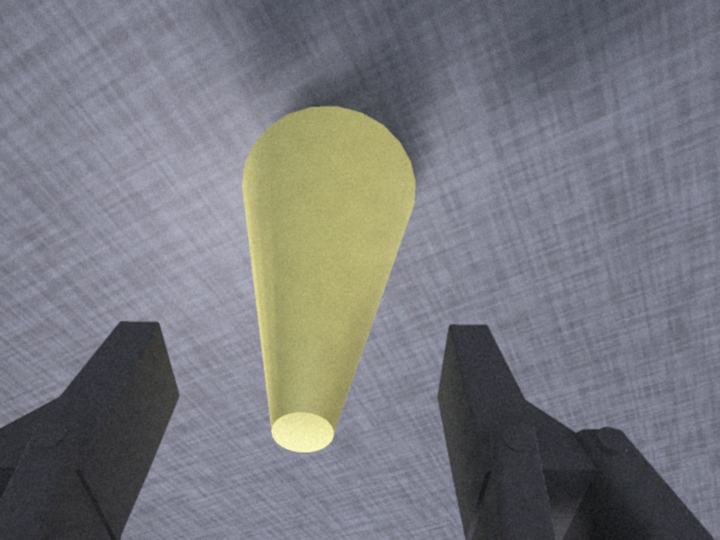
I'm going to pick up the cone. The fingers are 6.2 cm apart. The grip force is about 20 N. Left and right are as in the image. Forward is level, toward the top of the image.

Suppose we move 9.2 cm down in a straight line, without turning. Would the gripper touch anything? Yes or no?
Yes
